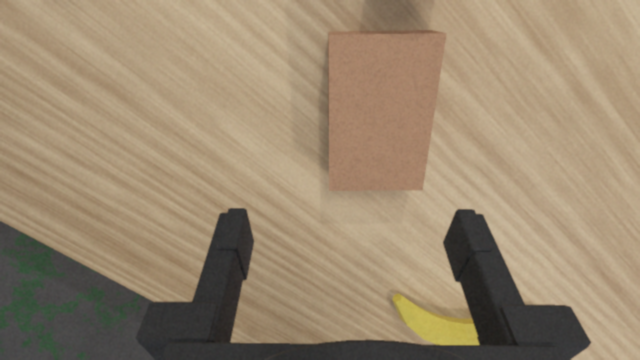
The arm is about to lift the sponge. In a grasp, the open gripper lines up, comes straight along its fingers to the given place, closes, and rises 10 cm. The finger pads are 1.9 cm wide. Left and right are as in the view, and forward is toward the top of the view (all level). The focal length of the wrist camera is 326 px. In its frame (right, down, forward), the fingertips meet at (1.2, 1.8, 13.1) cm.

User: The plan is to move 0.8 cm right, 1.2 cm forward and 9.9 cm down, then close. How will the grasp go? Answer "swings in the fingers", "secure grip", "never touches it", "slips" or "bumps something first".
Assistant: bumps something first

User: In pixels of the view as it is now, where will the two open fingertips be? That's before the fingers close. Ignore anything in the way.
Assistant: (291, 121) and (413, 121)

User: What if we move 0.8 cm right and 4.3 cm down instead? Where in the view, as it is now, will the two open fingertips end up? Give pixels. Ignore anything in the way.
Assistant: (282, 176) and (435, 177)

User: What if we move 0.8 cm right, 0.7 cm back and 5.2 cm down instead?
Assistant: (285, 180) and (429, 180)

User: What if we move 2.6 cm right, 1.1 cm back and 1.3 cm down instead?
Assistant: (317, 228) and (493, 229)

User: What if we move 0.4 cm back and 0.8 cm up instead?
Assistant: (247, 245) and (453, 246)
